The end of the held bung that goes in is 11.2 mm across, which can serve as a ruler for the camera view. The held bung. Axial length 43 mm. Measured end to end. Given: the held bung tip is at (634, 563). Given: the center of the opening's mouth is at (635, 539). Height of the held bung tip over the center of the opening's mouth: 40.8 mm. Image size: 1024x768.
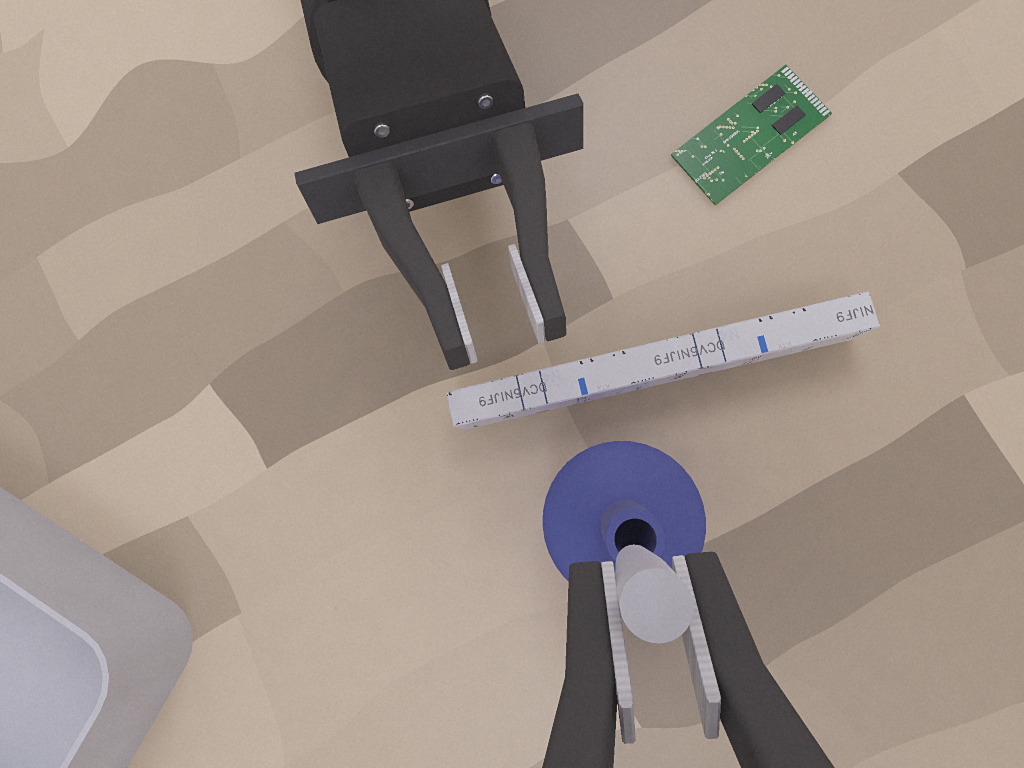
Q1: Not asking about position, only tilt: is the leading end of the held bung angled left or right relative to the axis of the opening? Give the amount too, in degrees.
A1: 0 degrees
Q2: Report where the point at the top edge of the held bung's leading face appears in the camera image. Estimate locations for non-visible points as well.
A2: (634, 544)
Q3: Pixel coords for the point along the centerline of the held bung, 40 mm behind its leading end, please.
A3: (654, 601)
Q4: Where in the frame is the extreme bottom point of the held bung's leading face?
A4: (635, 583)
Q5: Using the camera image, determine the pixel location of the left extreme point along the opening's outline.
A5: (614, 539)
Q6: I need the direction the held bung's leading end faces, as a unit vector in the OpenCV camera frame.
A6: [0.10, 0.12, 0.99]
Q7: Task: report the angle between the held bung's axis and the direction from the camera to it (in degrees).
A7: 10 degrees
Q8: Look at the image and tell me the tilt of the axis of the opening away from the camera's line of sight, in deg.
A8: 8 degrees
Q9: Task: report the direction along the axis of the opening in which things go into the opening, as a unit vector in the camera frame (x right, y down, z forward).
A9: [0.10, 0.12, 0.99]
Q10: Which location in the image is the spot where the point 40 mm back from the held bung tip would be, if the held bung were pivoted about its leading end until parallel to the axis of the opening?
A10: (654, 601)
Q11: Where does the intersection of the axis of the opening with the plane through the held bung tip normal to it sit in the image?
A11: (650, 561)
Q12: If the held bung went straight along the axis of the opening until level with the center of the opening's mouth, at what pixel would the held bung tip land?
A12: (623, 541)
